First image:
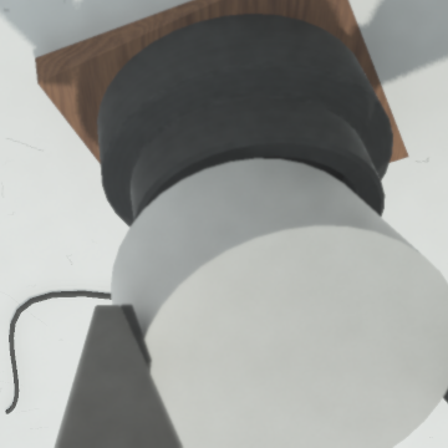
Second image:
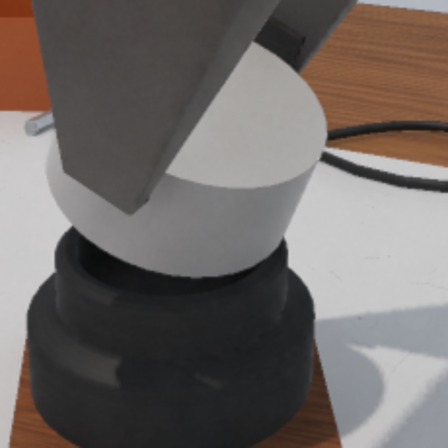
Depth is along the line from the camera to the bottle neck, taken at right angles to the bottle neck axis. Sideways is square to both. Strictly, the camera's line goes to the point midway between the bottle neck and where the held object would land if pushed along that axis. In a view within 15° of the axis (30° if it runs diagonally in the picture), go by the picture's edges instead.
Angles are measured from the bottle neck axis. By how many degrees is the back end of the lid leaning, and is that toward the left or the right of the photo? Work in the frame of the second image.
15°, toward the right.
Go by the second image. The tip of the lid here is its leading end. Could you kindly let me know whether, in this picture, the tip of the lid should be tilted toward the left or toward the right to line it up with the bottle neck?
The tip should be tilted toward the right.
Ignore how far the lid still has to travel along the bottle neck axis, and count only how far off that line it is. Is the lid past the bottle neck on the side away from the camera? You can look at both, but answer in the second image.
Yes
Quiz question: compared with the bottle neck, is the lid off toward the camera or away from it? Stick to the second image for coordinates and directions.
Away from it
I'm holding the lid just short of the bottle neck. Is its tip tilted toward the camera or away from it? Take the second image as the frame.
Away from the camera.
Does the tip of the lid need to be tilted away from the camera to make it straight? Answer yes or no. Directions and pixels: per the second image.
no
